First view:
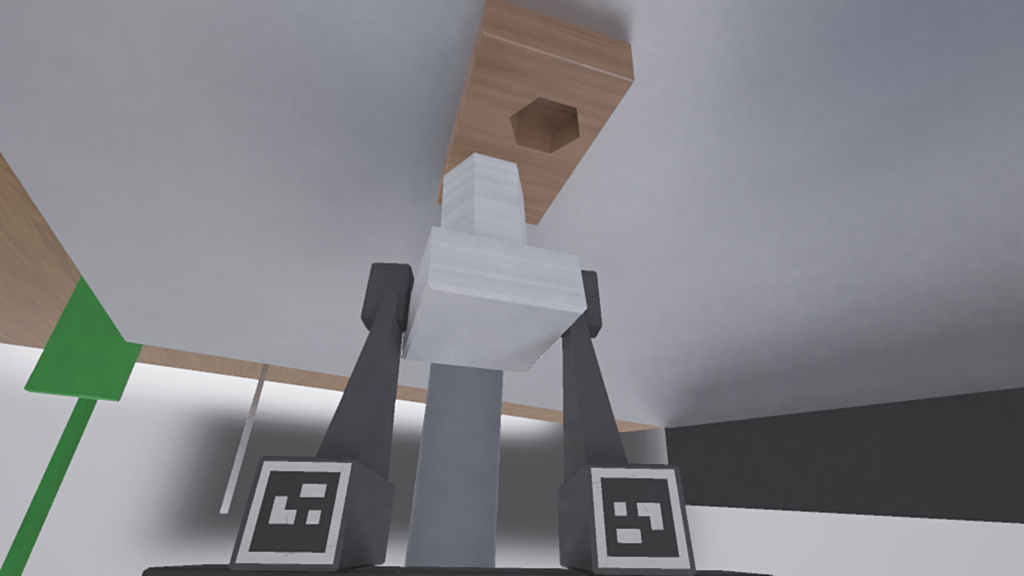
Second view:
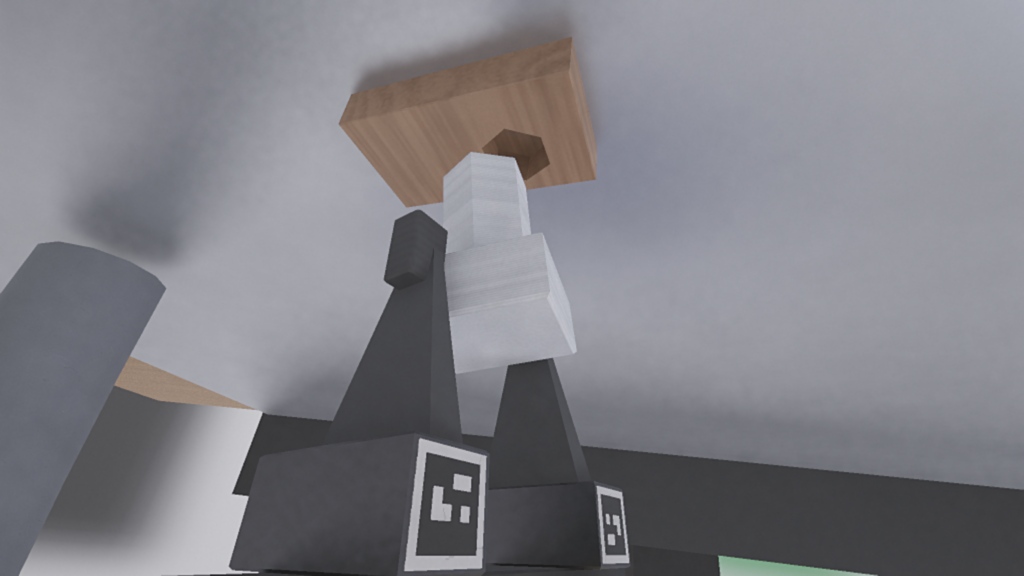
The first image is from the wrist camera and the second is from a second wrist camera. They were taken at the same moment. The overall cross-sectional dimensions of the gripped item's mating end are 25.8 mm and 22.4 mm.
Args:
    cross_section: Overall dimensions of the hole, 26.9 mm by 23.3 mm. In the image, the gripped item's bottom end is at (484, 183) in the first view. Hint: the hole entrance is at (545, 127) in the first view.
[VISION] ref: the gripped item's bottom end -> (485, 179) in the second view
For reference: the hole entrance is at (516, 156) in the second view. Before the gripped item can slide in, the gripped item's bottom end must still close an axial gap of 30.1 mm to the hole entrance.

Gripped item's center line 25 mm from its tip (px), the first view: (485, 244)
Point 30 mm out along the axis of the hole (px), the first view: (544, 196)
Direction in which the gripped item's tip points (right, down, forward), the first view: [-0.05, -0.83, 0.56]
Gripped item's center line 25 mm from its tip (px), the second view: (489, 244)
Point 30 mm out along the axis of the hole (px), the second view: (507, 218)
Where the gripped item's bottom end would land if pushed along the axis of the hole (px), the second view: (497, 113)
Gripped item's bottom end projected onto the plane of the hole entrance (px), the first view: (490, 112)

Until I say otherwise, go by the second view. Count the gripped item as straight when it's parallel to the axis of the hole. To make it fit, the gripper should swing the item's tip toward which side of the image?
Right

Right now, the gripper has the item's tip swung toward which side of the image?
Left

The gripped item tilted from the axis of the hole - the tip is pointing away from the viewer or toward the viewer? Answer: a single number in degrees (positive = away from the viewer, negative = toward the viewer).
3

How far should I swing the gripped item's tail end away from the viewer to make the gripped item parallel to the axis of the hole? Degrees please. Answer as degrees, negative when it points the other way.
3

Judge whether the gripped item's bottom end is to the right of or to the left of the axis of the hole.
Left

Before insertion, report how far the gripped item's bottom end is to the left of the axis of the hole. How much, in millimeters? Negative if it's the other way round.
9.1

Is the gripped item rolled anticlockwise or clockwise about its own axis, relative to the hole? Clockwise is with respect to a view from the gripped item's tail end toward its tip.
Clockwise

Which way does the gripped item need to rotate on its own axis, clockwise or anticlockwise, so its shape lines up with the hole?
Anticlockwise

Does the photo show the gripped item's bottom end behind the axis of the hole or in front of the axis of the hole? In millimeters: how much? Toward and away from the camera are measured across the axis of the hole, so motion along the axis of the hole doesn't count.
17.9 mm in front

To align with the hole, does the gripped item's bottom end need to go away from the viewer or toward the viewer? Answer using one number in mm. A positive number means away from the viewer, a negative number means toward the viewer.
17.9

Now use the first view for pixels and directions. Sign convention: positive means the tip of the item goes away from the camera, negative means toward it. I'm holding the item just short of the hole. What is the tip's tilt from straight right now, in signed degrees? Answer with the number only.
9

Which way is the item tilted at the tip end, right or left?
Left
